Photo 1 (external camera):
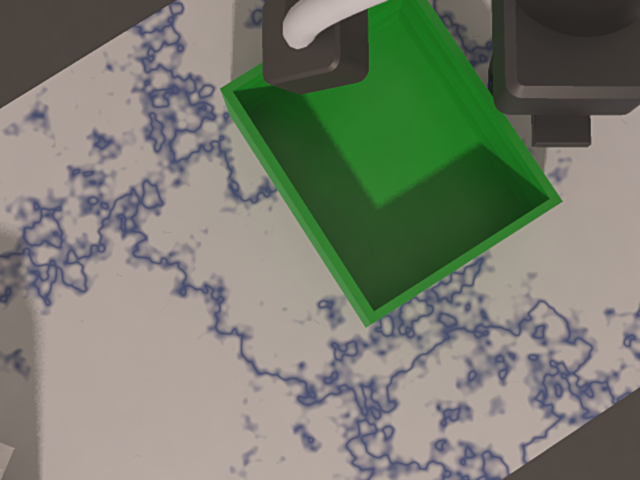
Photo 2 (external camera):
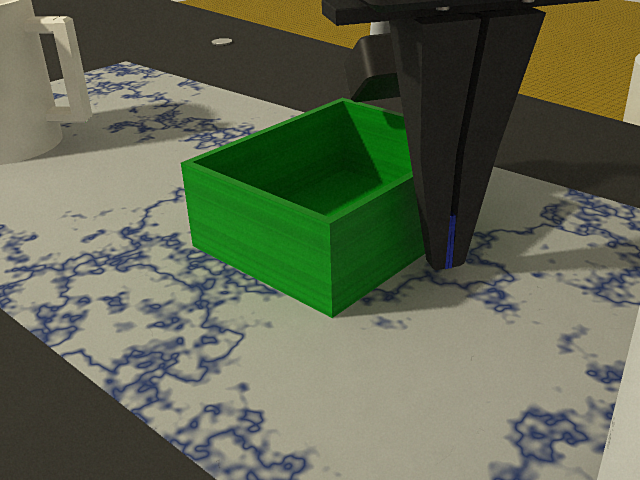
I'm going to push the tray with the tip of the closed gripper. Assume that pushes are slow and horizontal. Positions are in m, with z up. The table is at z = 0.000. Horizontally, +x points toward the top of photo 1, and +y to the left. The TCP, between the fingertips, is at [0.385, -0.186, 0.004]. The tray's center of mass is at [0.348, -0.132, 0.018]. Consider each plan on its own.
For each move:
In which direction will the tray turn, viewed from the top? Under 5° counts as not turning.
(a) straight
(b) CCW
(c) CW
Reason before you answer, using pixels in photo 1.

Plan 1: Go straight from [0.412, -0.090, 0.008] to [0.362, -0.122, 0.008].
Center of mass: [385, 158]
Path: [295, 29] to [362, 132]
Looking along the push, its line passes 0.001 m right of the center of mass.
That leaves almost no lever to turn it.
Answer: a

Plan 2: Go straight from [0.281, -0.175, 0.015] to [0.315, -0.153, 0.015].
Center of mass: [385, 158]
Path: [479, 304] to [430, 228]
The line of the push goes through the center of mass.
That leaves almost no lever to turn it.
Answer: a
